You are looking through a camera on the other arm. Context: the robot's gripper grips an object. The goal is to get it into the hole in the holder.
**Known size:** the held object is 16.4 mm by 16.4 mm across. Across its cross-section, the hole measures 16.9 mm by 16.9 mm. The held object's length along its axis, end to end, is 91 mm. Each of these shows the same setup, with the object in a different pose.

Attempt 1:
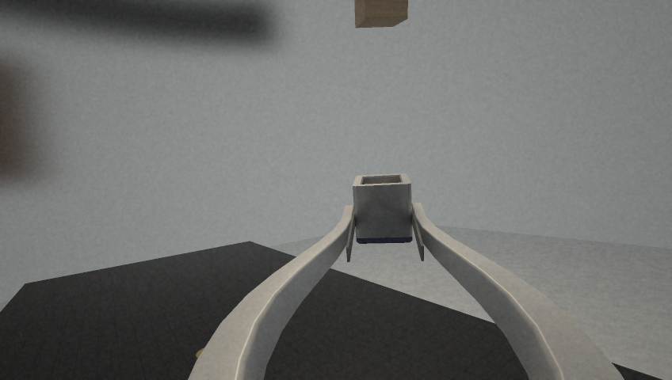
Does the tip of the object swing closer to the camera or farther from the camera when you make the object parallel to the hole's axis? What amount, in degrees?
Closer, 4.7 degrees
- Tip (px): (380, 23)
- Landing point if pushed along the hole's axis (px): (386, 181)

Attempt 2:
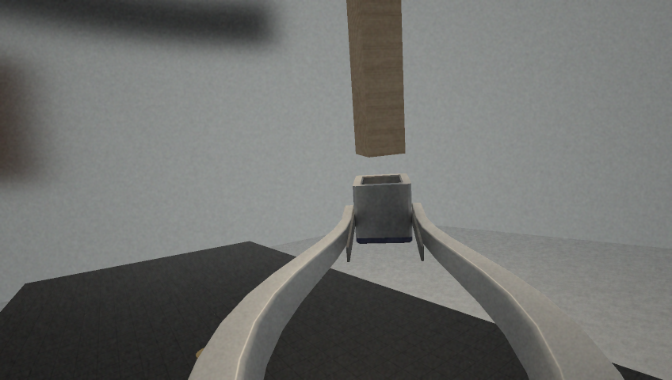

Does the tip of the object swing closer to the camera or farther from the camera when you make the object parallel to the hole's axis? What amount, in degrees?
0.0 degrees
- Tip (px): (379, 153)
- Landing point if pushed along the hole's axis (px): (380, 180)

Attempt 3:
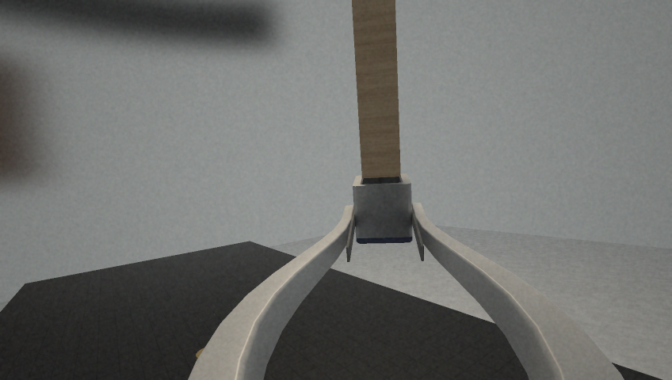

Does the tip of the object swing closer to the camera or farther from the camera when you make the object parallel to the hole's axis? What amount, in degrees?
0.0 degrees
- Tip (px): (381, 173)
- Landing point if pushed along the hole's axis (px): (381, 179)
